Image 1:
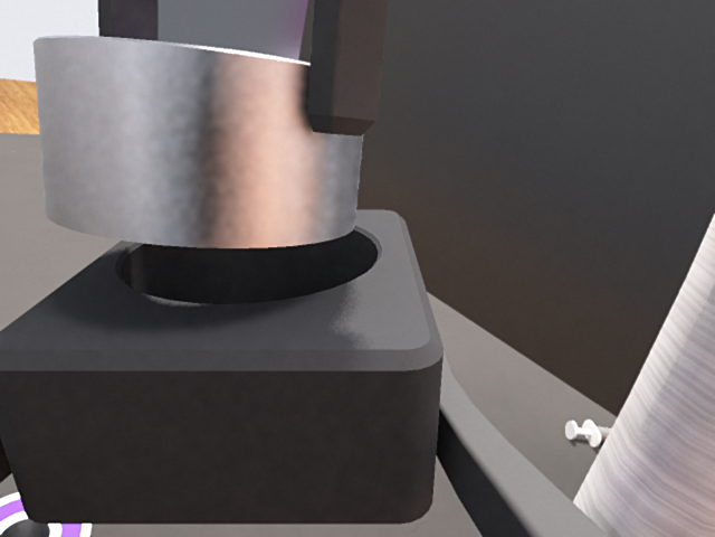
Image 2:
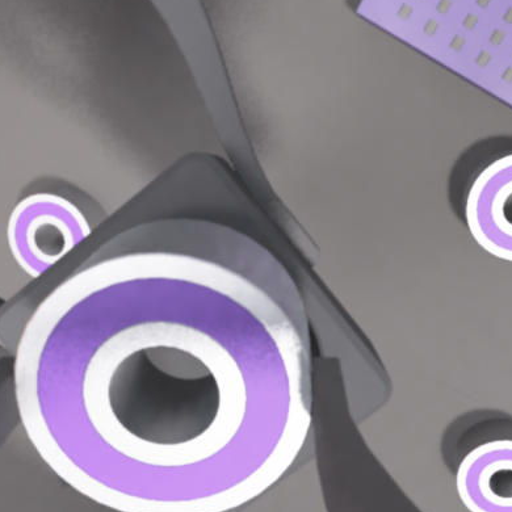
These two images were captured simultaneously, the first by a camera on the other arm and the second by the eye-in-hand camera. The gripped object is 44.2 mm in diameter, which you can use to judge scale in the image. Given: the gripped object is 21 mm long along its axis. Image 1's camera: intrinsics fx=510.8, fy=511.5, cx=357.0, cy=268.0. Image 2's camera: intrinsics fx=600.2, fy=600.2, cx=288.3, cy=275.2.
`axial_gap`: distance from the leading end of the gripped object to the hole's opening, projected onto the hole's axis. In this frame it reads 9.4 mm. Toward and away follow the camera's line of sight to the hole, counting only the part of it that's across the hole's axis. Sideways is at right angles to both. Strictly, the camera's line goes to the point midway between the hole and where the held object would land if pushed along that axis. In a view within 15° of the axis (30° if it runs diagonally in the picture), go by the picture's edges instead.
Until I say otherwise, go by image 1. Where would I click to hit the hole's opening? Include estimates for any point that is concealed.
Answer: [254, 248]
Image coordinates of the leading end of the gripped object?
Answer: [212, 212]
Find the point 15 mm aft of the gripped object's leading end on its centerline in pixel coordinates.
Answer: [214, 111]
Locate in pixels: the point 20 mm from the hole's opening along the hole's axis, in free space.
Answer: [245, 133]
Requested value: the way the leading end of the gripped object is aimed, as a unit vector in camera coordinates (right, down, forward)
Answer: [-0.09, 0.96, 0.27]
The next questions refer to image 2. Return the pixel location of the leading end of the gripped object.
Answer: [186, 337]
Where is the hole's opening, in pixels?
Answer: [211, 374]
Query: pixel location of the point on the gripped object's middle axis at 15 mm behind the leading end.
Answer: [172, 376]
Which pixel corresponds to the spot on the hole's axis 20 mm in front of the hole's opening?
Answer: [198, 414]
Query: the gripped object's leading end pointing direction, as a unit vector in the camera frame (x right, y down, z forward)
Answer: [-0.01, -0.31, 0.95]
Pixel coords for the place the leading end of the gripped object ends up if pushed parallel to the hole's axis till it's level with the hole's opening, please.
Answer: [194, 324]
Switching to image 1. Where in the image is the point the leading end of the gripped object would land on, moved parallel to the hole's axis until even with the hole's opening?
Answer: [218, 269]
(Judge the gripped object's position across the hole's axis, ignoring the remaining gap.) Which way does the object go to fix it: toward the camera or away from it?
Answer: Away from the camera, 8.8 mm.
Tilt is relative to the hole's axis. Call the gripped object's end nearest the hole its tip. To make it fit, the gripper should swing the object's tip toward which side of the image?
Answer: Right
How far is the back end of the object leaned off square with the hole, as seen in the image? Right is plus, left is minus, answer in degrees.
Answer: 7°
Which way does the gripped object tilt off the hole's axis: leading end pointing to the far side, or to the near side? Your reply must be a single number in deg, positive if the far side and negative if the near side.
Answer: -5
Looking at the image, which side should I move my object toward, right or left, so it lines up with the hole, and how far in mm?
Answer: Right, 6.2 mm
